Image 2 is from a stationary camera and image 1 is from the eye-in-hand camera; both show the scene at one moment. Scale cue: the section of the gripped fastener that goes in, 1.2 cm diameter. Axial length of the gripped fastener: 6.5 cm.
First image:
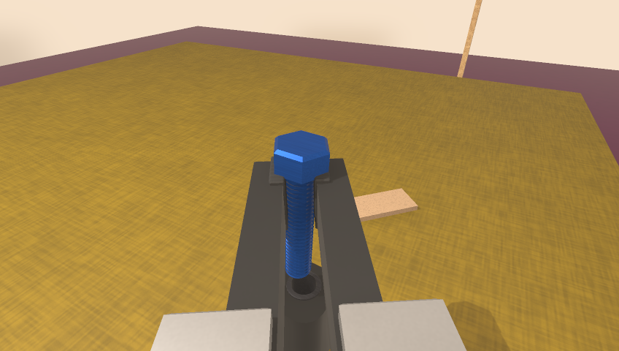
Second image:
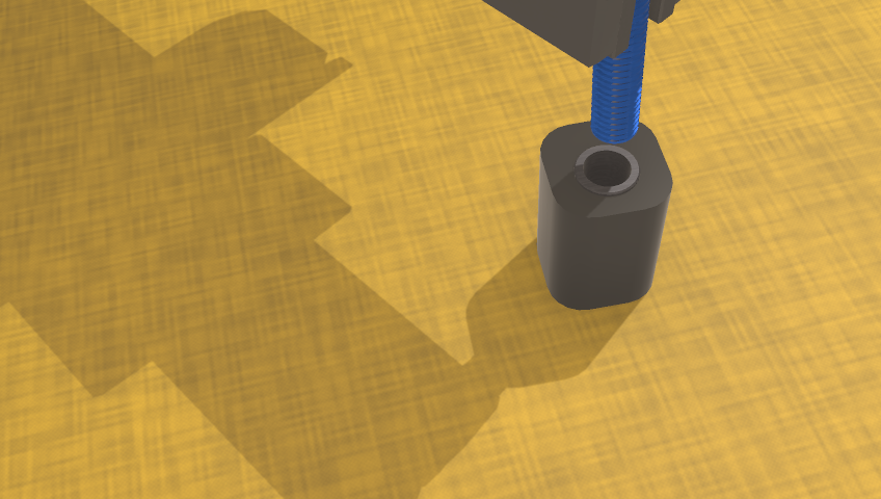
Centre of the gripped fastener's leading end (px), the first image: [297, 268]
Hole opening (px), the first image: [303, 283]
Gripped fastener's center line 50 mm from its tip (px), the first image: [300, 178]
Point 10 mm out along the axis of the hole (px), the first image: [303, 269]
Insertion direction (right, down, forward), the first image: [0.00, 0.84, 0.55]
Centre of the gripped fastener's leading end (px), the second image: [614, 127]
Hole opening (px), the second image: [607, 168]
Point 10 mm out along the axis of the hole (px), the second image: [610, 141]
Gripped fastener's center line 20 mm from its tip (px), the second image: [618, 68]
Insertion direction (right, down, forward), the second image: [0.06, 0.59, 0.80]
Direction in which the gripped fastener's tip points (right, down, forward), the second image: [0.10, 0.59, 0.80]
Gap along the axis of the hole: 12 mm
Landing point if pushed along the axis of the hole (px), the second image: [610, 159]
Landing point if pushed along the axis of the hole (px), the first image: [298, 286]

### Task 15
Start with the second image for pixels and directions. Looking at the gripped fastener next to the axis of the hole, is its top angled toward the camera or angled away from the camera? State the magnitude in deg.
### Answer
Toward, 1°

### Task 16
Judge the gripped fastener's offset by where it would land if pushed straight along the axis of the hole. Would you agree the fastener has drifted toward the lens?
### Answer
No

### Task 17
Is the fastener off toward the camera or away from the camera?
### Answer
away from the camera

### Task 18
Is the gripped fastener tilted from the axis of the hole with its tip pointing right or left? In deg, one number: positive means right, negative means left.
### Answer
2

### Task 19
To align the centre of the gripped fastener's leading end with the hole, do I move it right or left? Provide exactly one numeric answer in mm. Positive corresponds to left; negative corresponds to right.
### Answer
1
